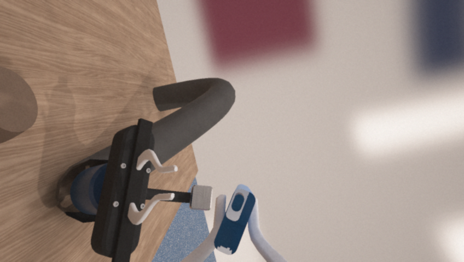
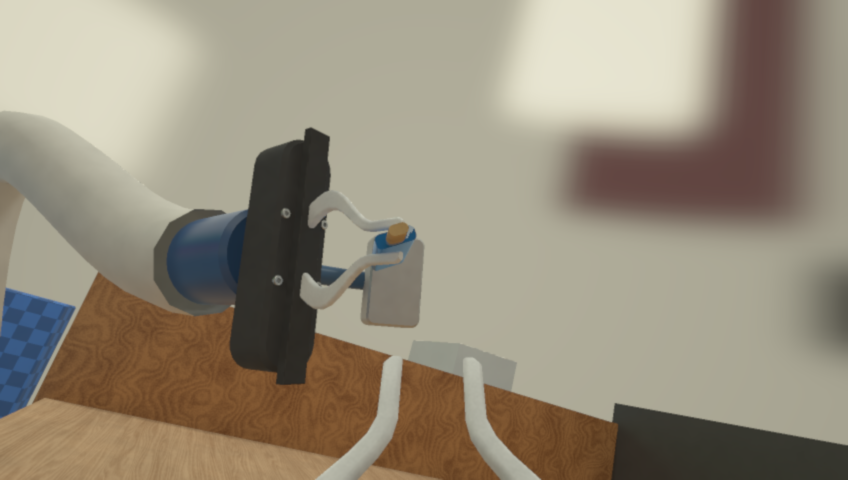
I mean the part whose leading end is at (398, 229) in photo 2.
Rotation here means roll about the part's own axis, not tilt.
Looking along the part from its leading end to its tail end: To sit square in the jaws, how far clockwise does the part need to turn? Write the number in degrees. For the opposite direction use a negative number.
22

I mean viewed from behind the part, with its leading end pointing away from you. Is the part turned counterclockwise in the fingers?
no

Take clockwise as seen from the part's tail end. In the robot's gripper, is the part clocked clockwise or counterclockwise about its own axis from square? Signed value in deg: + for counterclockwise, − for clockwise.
-22

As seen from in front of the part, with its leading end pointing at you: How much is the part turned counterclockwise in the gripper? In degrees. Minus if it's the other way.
22
